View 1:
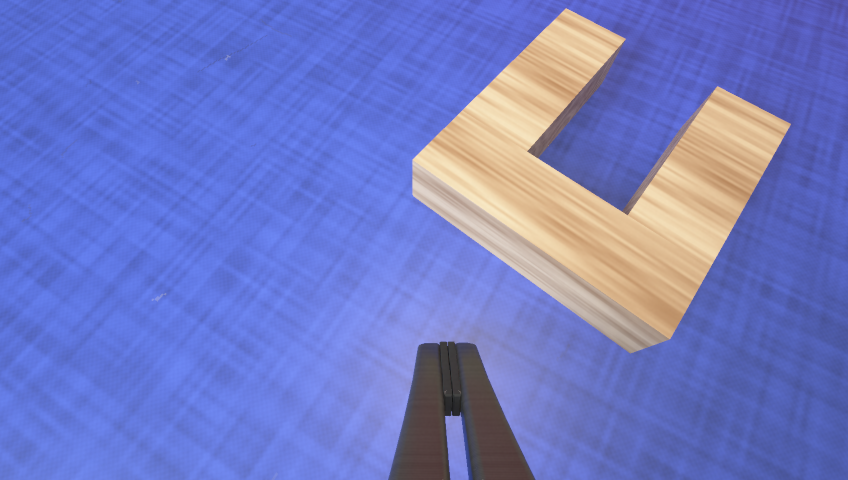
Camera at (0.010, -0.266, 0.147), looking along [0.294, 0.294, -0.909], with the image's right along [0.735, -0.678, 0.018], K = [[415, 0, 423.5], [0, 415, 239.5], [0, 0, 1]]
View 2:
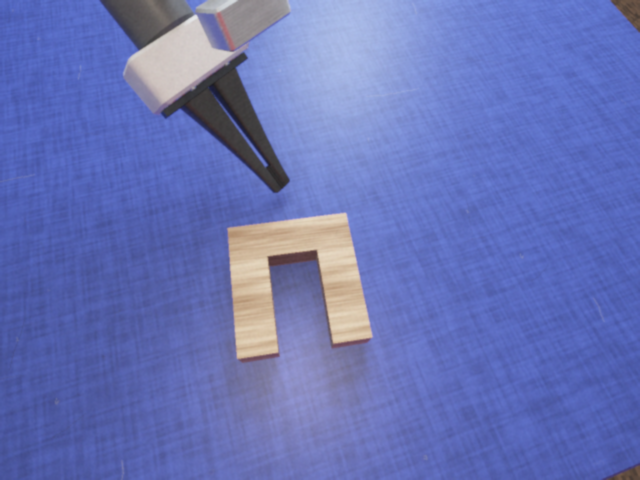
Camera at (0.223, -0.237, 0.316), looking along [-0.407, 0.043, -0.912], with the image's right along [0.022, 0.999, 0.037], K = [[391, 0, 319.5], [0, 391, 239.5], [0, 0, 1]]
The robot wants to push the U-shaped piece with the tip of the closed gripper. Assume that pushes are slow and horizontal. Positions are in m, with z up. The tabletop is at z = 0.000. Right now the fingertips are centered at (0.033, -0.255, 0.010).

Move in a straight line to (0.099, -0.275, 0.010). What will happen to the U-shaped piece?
It slides, and turns counterclockwise by about 20° (seen from above).
